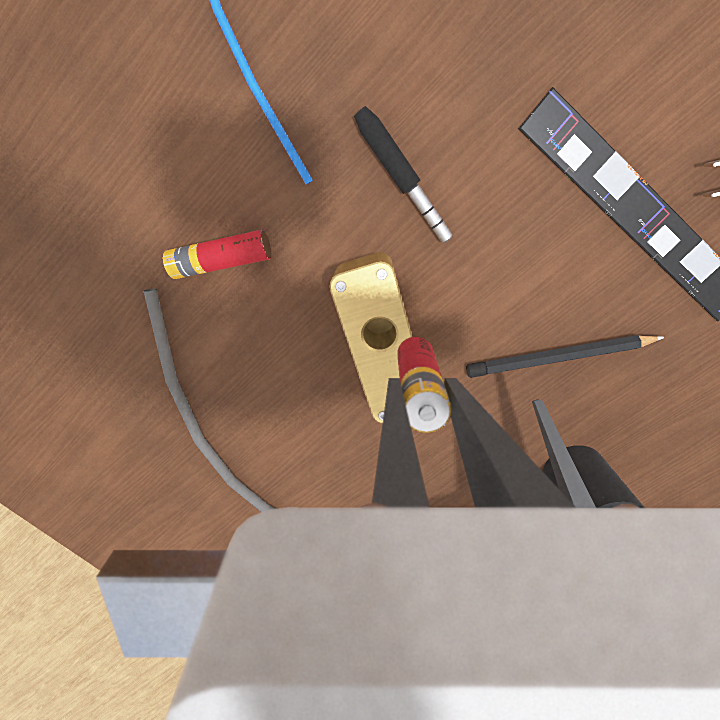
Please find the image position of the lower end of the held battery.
(415, 353)

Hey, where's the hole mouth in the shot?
(379, 334)

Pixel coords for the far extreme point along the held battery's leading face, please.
(417, 369)

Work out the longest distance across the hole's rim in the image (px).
33

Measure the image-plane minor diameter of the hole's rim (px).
31

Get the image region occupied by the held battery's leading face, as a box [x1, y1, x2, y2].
[397, 336, 433, 369]

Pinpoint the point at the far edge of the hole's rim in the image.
(381, 350)

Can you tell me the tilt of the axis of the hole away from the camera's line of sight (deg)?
18.7

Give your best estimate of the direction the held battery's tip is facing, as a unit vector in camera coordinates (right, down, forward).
[0.05, -0.36, 0.93]

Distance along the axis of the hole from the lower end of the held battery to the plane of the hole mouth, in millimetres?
29.9 mm

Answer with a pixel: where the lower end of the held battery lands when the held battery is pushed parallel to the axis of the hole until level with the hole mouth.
(409, 329)

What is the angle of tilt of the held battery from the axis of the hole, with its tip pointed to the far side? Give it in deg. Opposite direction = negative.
1.2

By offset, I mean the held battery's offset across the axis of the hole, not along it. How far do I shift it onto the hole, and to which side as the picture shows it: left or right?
14.1 mm to the left

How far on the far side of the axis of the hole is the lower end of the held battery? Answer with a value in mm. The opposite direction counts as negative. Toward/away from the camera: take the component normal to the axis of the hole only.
-0.4

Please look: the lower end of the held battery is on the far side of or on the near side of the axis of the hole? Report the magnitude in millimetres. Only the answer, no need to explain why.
0.4 mm to the near side

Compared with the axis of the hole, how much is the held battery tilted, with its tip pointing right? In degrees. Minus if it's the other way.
0.8

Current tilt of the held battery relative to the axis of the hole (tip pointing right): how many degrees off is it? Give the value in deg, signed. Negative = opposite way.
0.8

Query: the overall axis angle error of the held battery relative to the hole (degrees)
1.4
